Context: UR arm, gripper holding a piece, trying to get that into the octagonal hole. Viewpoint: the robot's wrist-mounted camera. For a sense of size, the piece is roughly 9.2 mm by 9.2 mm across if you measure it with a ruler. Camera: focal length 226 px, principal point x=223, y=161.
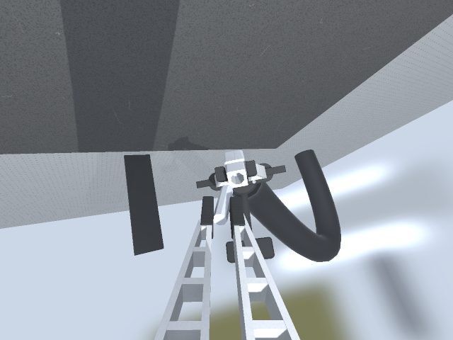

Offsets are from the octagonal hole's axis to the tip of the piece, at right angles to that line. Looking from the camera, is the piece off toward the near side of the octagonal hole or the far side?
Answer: Far side
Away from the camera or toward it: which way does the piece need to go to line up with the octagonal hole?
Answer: toward
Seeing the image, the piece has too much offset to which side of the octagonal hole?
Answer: The left
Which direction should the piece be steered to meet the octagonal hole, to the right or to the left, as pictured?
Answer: It should be steered to the right.
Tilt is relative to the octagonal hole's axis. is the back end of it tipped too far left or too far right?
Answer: left
